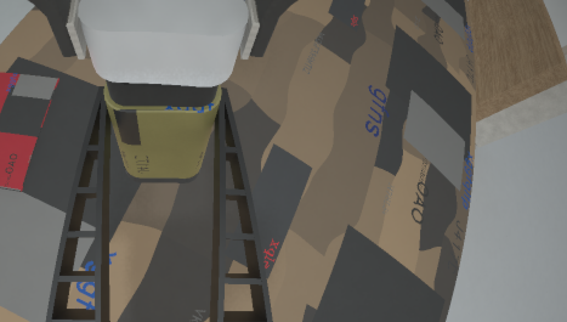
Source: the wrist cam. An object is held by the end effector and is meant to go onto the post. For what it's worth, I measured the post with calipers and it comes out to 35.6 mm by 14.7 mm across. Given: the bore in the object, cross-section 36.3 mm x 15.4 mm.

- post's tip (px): [162, 67]
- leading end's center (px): [163, 58]
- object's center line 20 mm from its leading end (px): [163, 12]
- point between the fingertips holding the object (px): [163, 40]
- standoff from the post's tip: 0.0075 m
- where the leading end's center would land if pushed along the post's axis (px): [163, 73]

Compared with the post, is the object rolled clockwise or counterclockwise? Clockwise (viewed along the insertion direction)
clockwise

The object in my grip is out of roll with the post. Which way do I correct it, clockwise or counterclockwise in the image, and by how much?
Counterclockwise, by 3.1°.

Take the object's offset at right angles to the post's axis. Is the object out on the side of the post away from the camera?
No

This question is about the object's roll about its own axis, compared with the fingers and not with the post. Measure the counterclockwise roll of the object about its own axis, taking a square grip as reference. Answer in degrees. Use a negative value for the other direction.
-4.0

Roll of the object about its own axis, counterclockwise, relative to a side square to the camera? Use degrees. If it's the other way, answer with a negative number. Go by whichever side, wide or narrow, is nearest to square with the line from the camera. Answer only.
-4.0
